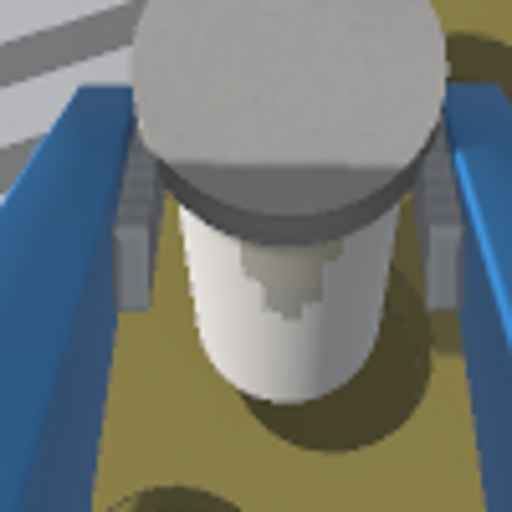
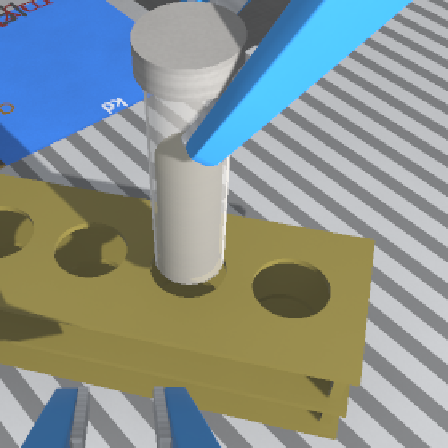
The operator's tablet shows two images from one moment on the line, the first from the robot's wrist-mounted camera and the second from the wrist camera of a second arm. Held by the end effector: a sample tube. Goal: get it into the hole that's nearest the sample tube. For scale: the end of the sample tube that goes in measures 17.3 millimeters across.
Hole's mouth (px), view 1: [332, 346]
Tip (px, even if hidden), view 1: [288, 312]
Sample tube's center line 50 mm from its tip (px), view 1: [289, 130]
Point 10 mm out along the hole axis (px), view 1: [337, 325]
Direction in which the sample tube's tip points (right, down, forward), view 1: [-0.03, 0.45, 0.89]
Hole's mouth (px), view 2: [188, 267]
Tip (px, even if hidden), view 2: [189, 259]
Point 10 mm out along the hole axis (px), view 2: [189, 242]
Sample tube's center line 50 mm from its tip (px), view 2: [188, 94]
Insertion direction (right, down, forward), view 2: [0.02, 0.60, 0.80]
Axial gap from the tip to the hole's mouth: 8.5 mm
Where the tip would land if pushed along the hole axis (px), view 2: [188, 281]
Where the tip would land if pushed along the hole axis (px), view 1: [286, 330]
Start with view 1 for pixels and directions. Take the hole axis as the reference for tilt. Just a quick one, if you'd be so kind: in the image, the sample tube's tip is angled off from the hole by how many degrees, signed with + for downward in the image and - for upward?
+2.5°
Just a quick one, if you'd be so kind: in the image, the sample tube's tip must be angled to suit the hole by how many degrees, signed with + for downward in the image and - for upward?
-2.5°
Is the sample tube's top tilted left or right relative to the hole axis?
Left
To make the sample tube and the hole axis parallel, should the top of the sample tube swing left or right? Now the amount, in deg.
Right, 1.5°
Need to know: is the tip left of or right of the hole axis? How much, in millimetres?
Left, 4.5 mm
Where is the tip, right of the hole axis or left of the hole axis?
Left
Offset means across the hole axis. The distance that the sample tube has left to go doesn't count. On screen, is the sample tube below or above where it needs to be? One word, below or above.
above
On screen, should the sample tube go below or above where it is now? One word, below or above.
below
